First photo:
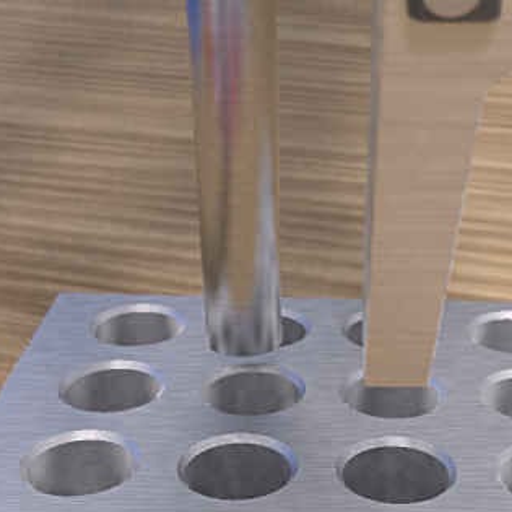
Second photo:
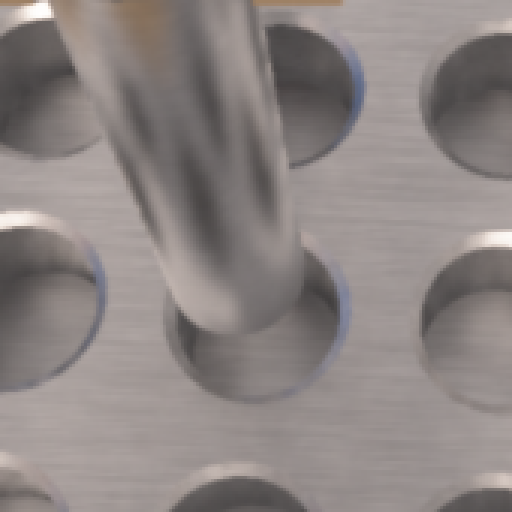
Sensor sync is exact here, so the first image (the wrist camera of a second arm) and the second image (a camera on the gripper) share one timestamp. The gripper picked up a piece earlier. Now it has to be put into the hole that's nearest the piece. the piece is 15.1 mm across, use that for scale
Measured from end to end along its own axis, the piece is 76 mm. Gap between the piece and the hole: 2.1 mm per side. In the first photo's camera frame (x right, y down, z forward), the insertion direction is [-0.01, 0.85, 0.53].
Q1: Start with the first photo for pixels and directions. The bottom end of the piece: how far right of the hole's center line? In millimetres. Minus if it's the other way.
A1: -1.3

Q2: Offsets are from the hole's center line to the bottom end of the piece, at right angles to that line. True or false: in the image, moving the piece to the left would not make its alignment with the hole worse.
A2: False

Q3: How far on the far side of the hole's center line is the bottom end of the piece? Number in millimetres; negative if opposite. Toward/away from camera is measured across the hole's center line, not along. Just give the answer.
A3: 1.4

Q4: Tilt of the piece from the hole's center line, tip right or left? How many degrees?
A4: 0 deg
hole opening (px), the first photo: [252, 388]
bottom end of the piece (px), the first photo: [243, 339]
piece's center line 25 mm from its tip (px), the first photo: [239, 219]
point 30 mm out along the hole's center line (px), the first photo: [247, 249]
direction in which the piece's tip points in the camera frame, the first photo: [-0.01, 0.85, 0.53]
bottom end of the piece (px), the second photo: [237, 270]
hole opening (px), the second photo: [257, 310]
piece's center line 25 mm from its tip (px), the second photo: [212, 185]
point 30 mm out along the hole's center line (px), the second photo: [231, 218]
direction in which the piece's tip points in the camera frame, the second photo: [0.00, 0.43, 0.90]
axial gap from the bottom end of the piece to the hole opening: 10.3 mm
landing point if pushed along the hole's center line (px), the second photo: [246, 299]
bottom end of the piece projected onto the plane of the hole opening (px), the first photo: [245, 385]

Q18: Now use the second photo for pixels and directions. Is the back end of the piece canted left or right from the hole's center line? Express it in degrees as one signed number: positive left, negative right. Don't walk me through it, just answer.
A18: 0
